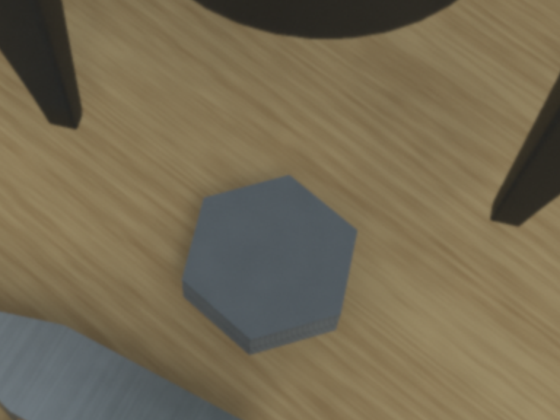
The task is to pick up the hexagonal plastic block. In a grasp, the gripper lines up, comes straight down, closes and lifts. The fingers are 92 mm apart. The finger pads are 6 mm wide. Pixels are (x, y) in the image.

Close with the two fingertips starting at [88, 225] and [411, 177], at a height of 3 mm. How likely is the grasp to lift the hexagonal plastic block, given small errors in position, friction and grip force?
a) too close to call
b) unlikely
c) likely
a
